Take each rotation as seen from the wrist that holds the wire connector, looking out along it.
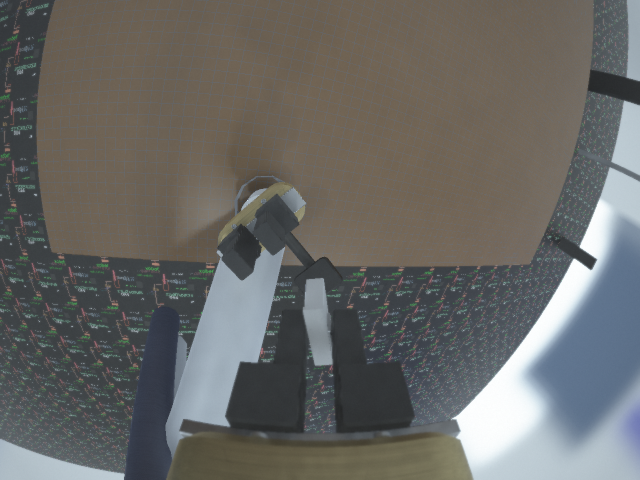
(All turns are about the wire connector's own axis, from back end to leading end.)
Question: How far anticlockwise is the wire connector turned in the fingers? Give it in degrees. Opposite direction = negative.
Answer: +6
